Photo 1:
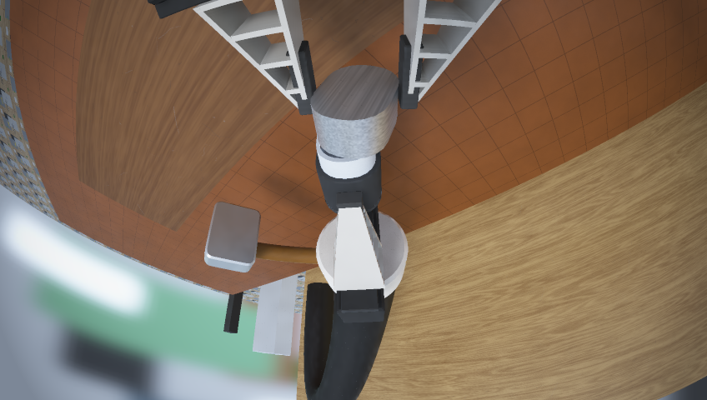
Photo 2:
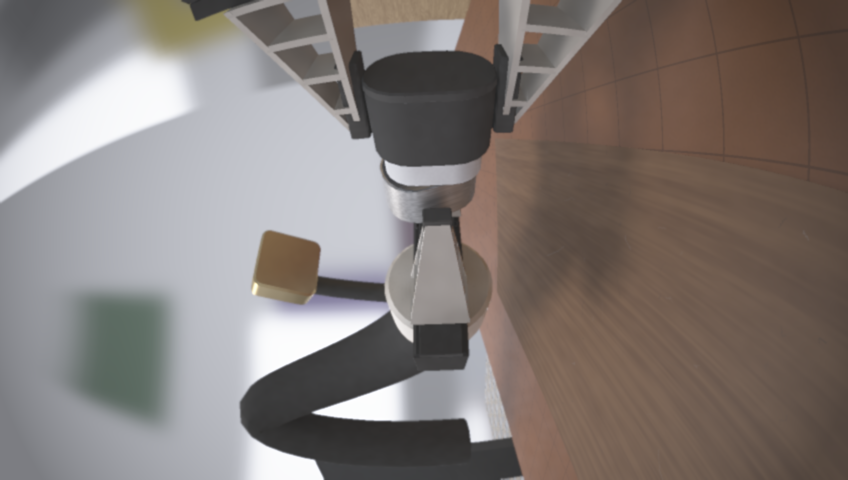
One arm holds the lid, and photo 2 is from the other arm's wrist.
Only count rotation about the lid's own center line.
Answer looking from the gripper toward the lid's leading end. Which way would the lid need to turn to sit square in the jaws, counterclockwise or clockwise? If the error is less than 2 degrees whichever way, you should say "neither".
counterclockwise
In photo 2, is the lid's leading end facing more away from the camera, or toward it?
toward
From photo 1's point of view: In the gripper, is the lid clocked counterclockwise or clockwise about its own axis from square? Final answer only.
clockwise
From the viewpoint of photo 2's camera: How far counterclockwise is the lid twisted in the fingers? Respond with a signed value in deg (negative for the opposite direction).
22.1
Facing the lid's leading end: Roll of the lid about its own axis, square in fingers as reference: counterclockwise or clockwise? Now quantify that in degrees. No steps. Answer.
counterclockwise, 22.1 degrees
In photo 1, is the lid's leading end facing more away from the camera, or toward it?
away
